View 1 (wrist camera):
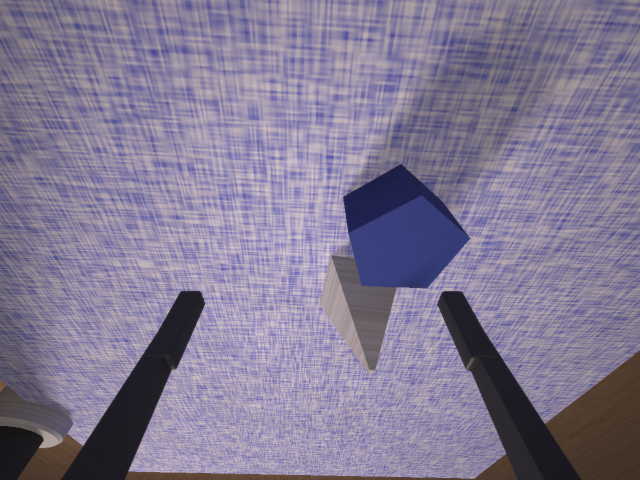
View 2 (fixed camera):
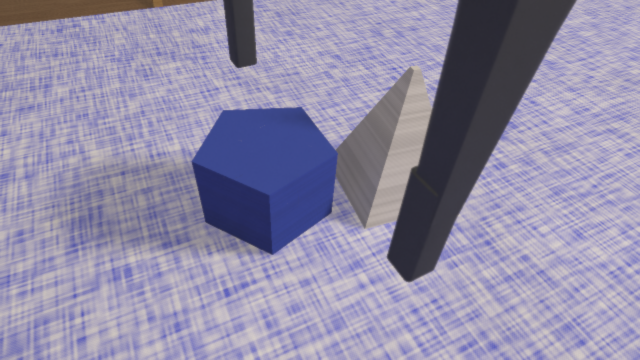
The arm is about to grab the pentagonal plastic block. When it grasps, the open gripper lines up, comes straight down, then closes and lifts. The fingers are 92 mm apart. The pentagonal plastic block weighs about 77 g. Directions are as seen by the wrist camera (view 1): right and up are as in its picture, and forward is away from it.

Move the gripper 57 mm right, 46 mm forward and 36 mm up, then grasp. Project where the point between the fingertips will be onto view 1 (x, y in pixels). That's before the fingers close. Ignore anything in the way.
(422, 216)

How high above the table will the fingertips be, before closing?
12 mm

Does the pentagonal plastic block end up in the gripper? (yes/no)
yes
